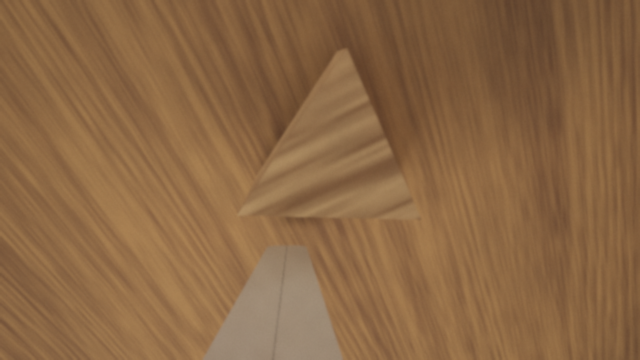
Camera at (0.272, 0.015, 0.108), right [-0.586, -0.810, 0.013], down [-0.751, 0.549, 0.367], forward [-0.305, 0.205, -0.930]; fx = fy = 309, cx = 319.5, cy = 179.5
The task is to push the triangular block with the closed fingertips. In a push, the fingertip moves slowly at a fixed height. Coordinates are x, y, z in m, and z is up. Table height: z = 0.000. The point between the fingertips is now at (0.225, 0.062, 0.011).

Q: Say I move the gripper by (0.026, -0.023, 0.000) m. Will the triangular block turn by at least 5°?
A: Yes
